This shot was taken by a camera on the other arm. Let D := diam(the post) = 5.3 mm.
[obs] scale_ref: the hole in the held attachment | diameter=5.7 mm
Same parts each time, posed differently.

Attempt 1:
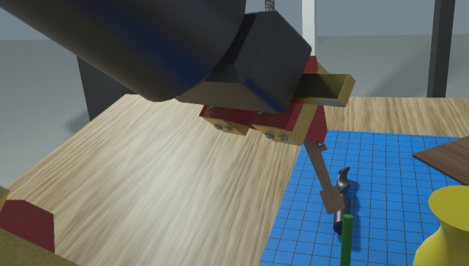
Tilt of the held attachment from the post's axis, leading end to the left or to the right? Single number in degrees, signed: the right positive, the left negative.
25
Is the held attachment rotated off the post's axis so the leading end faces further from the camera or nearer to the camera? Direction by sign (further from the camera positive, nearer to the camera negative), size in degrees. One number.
-18
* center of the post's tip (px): x=348, y=216
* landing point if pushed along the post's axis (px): x=336, y=220
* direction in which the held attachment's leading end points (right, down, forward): [0.32, 0.91, -0.26]

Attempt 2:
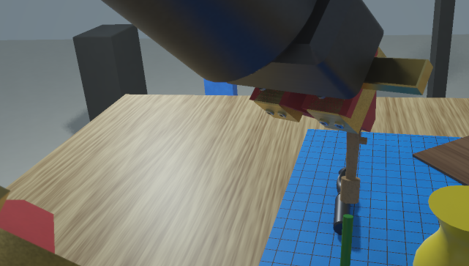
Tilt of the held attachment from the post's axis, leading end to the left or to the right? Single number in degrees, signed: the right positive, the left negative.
0
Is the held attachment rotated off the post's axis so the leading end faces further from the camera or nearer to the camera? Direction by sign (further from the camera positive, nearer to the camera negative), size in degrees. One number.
0
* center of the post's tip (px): x=348, y=216
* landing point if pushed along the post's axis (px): x=348, y=216
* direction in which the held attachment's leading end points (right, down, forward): [-0.04, 0.99, 0.12]

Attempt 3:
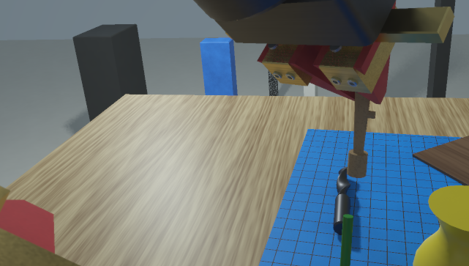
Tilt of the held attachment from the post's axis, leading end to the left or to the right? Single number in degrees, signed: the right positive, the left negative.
-1
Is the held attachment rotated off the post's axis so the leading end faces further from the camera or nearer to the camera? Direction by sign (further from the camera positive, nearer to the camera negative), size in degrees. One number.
7
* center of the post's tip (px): x=348, y=216
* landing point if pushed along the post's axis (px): x=353, y=216
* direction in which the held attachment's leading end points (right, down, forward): [-0.02, 0.97, 0.23]

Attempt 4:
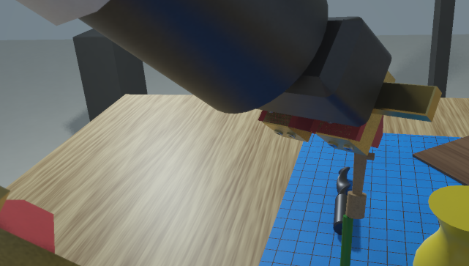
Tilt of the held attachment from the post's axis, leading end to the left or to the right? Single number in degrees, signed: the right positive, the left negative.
-2
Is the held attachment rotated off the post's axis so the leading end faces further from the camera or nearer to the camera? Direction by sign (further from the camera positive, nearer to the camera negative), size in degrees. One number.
-2
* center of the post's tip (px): x=348, y=216
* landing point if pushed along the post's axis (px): x=354, y=216
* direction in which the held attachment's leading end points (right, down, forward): [-0.07, 0.99, 0.10]

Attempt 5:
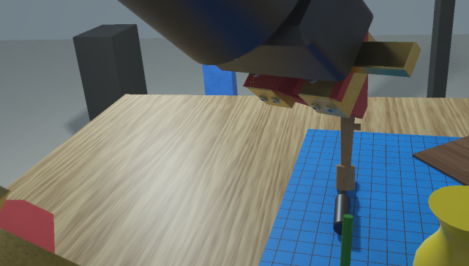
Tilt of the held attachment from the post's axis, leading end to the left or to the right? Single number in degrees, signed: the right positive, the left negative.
2
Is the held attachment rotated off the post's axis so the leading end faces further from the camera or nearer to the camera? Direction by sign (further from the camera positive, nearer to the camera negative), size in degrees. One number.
-5
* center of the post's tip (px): x=348, y=216
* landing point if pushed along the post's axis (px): x=343, y=216
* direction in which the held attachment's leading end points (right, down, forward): [-0.03, 1.00, 0.03]

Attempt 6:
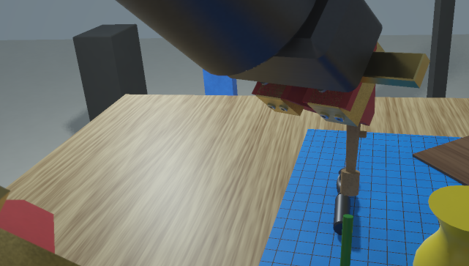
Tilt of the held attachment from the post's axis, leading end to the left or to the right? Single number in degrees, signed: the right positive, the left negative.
0
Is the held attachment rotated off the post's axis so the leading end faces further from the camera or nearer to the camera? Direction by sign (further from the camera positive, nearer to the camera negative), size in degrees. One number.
0
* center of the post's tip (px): x=348, y=216
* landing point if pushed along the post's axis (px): x=347, y=212
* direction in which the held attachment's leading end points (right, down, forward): [-0.04, 0.99, 0.12]

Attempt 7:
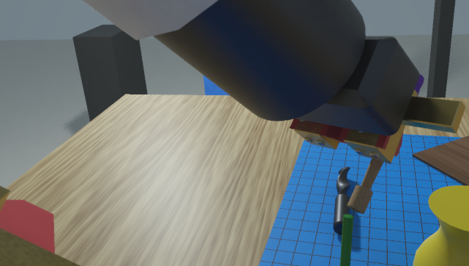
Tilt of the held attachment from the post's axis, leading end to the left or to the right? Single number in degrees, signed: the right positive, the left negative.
-20
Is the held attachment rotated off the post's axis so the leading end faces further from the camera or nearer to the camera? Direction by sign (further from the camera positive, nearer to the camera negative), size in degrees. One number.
-29
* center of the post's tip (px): x=348, y=216
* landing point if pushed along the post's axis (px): x=355, y=214
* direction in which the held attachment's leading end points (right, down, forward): [-0.46, 0.85, -0.27]

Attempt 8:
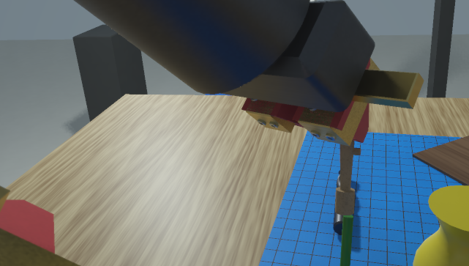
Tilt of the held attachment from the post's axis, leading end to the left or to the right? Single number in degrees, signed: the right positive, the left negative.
1
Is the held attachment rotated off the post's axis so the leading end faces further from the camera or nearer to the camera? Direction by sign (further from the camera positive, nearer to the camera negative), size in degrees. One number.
-1
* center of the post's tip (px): x=348, y=216
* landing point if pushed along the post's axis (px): x=344, y=217
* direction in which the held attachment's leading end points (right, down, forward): [-0.02, 0.99, 0.11]
